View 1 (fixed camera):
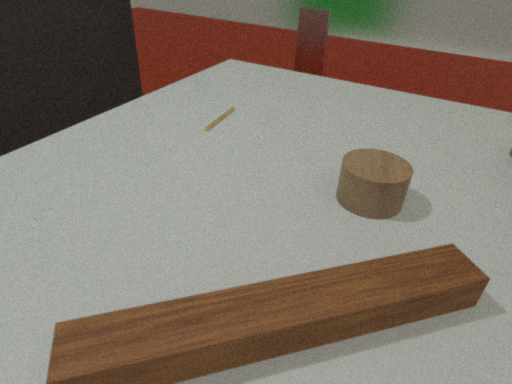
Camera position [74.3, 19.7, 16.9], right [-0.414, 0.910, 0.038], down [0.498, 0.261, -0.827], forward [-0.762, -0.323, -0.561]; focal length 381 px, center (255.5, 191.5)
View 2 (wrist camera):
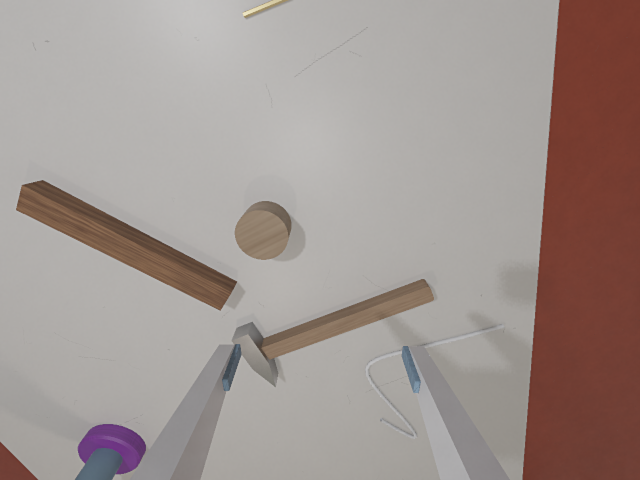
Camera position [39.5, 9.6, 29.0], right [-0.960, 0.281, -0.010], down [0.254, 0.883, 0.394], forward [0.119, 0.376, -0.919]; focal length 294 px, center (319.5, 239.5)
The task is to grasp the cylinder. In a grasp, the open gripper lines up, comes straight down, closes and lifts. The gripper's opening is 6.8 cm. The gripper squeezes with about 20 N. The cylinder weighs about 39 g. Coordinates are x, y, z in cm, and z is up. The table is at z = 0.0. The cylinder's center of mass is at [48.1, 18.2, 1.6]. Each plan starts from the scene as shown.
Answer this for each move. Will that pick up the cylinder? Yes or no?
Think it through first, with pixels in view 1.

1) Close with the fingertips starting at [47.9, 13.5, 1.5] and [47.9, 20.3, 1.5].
Open fingertips: [313, 166] and [400, 188]
Their height above the table: 1.5 cm
Way in: a finger hits the cylinder at [406, 168].
Answer: No

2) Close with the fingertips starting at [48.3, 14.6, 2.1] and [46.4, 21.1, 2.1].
Open fingertips: [326, 166] and [415, 175]
Their height above the table: 2.1 cm
Way in: clear.
The fingers overlap it by 1.1 cm from their tips.
Width at the pads: 4.8 cm
Once gripped, the pads press on it about 10° from head-on.
Weight: about 39 g
Center of mass: [372, 182], 0.9 cm horizontally from the middle of where it's gripped
The pads can hold that.
Answer: Yes

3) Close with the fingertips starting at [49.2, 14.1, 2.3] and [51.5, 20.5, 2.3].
Open fingertips: [317, 167] and [399, 206]
Their height above the table: 2.3 cm
Way in: clear.
The fingers overlap it by 0.9 cm from their tips.
They meet a corner or a slope.
That's too steep for friction to hold.
Answer: No

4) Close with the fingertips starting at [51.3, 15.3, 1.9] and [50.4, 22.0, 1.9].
Open fingertips: [324, 188] and [424, 208]
Their height above the table: 1.9 cm
Way in: clear.
The fingers overlap it by 1.2 cm from their tips.
They meet a corner or a slope.
That's too steep for friction to hold.
Answer: No

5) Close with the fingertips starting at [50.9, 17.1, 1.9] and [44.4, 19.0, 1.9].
Open fingertips: [350, 193] and [391, 159]
Their height above the table: 1.9 cm
Way in: clear.
The fingers overlap it by 1.2 cm from their tips.
Width at the pads: 5.0 cm
Once gripped, the pads press on it head-on.
Weight: about 39 g
Center of mass: [372, 182], 0.3 cm horizontally from the middle of where it's gripped
The pads can hold that.
Answer: Yes

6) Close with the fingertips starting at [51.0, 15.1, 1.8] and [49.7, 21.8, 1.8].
Open fingertips: [323, 187] and [420, 203]
Their height above the table: 1.8 cm
Way in: clear.
The fingers overlap it by 1.3 cm from their tips.
They only catch its edge, so the first finger pushes it aside.
Answer: No

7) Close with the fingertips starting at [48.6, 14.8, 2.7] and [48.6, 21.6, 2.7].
Open fingertips: [330, 161] and [423, 184]
Their height above the table: 2.7 cm
Way in: clear.
The fingers overlap it by 0.4 cm from their tips.
Width at the pads: 5.0 cm
Once gripped, the pads press on it about 5° from head-on.
Weight: about 39 g
Center of mass: [372, 182], 0.5 cm horizontally from the middle of where it's gripped
The pads can hold that.
Answer: Yes

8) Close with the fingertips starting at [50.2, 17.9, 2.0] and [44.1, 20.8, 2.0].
Open fingertips: [364, 189] and [414, 162]
Their height above the table: 2.0 cm
Way in: a finger hits the cylinder at [370, 178].
Answer: No
